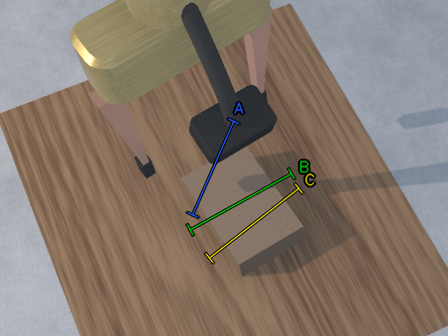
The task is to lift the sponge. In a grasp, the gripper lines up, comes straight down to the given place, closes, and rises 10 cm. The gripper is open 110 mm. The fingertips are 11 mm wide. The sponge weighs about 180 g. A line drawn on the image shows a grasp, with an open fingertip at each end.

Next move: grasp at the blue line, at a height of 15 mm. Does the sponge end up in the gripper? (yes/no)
no
